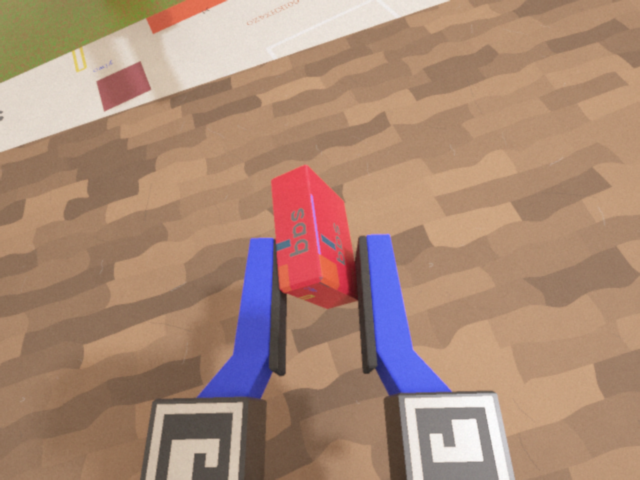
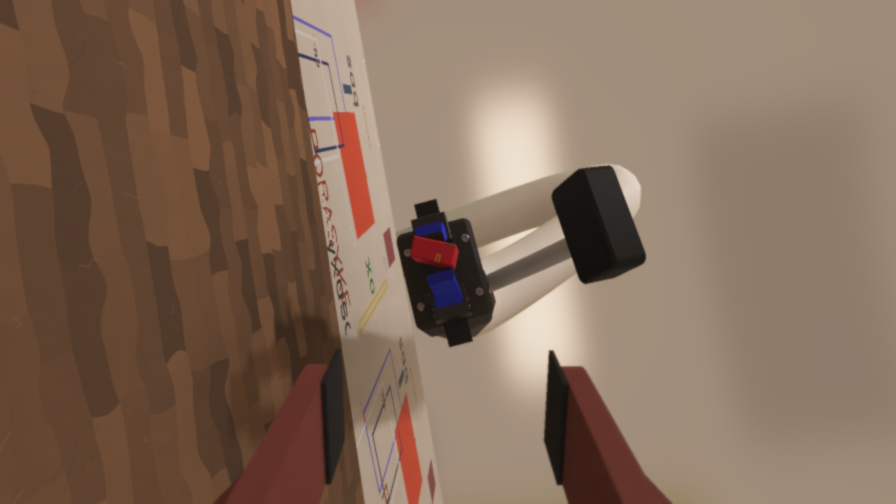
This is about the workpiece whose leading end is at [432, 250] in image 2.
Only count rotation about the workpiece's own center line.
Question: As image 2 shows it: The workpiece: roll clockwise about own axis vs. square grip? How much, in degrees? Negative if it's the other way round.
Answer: +27
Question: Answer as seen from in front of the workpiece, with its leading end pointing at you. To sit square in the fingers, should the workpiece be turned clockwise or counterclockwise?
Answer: Counterclockwise
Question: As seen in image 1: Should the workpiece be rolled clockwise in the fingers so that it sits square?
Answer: Yes
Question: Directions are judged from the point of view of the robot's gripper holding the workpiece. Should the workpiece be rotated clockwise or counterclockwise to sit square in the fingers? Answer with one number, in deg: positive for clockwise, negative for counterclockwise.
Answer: +27
